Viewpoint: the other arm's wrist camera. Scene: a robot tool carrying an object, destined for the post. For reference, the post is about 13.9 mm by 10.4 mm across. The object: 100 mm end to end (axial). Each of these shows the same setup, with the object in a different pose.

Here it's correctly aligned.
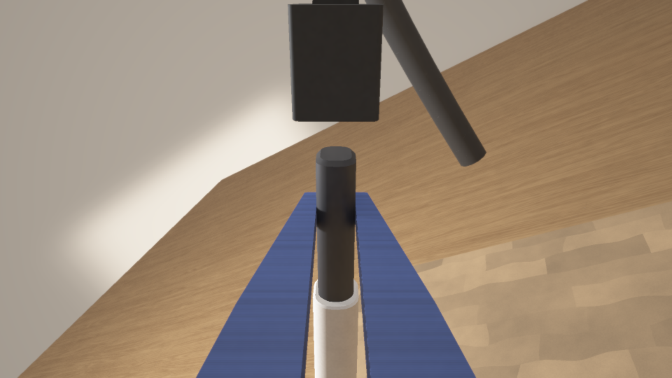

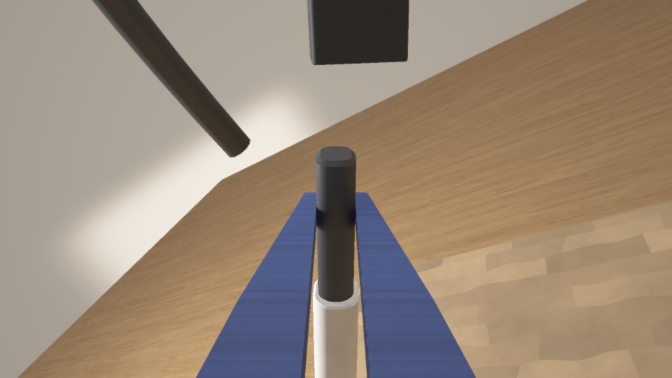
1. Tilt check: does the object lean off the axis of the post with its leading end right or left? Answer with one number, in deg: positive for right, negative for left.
2
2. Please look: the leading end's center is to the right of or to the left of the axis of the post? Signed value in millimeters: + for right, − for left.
4

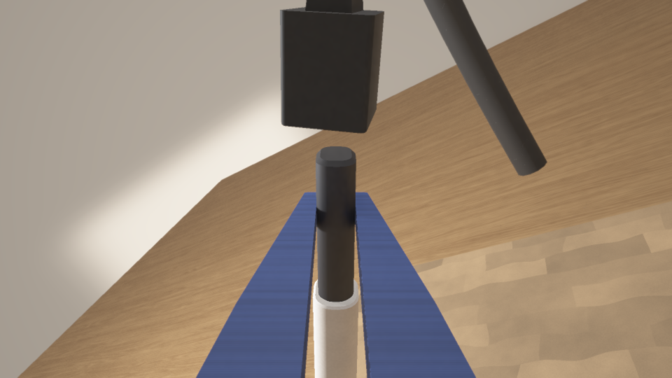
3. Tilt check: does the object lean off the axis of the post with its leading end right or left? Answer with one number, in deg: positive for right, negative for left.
-2
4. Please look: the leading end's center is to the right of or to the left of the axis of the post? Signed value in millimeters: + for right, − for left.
-1

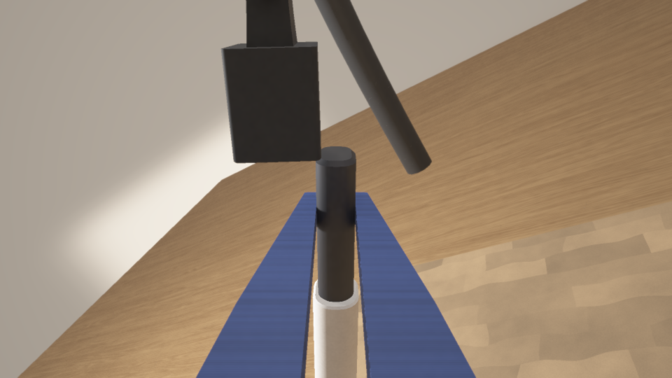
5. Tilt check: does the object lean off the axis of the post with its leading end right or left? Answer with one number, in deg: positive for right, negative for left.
1
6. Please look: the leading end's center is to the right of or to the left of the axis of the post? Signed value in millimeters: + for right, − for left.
-14

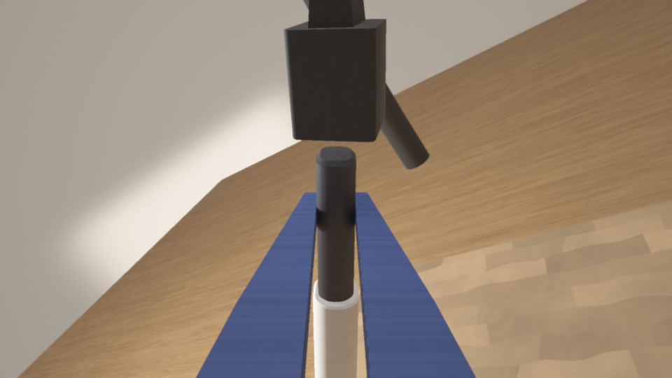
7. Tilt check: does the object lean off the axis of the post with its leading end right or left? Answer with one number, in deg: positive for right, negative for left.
2
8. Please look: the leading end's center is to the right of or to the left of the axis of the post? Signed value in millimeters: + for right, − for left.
2

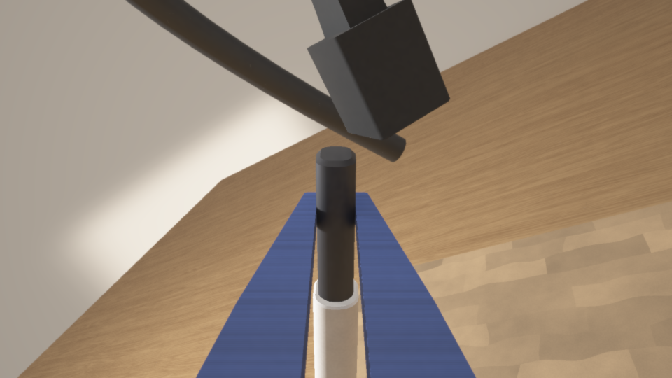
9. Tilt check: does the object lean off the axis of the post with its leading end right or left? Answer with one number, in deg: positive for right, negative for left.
26
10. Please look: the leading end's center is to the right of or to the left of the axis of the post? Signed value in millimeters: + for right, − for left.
15

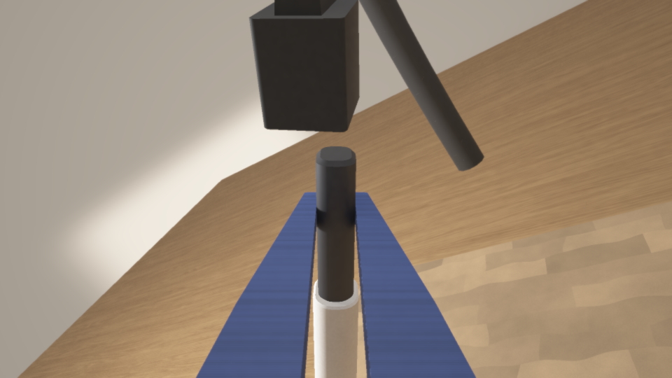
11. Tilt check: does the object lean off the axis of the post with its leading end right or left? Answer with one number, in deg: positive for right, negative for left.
2
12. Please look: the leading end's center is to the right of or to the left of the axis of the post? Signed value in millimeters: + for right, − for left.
-5

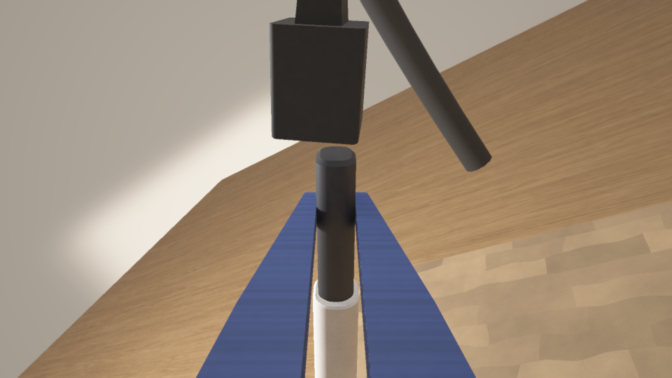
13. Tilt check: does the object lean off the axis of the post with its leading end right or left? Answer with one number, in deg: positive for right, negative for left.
-2
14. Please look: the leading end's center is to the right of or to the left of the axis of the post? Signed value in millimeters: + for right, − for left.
-4
